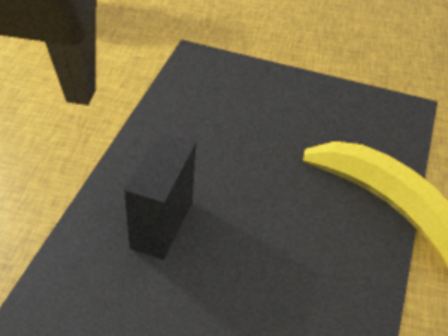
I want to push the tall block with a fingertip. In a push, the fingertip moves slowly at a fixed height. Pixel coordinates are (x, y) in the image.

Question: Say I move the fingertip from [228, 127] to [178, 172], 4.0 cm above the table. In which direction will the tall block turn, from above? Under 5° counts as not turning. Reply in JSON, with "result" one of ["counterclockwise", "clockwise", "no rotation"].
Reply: {"result": "no rotation"}
